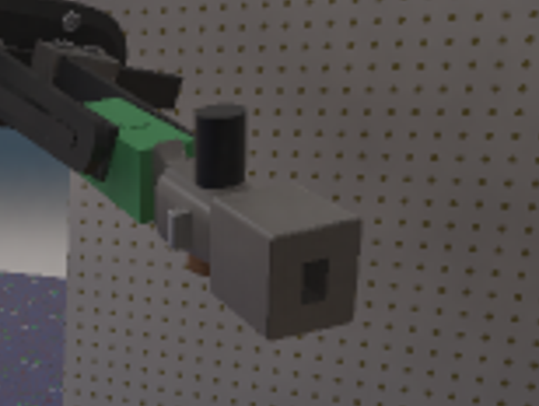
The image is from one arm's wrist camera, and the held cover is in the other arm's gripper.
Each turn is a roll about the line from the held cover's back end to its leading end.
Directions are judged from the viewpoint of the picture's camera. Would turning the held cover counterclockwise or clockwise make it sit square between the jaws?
Clockwise
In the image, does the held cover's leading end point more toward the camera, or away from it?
Toward
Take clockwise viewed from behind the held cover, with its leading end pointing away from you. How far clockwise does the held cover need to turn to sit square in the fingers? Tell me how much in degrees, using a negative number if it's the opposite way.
-18
